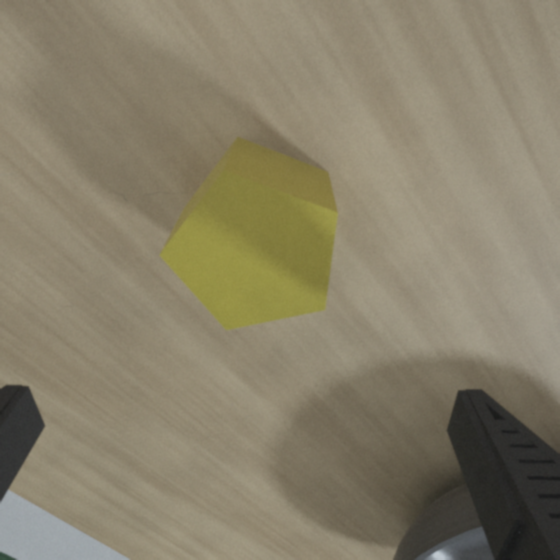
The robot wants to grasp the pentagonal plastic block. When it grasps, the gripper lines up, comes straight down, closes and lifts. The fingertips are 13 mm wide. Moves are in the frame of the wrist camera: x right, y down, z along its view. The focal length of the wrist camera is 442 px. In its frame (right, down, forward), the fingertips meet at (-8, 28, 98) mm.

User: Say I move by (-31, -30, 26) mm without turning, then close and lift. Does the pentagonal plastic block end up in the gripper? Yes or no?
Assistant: No

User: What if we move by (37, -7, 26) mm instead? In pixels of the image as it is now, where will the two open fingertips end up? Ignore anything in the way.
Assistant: (219, 353) and (549, 356)
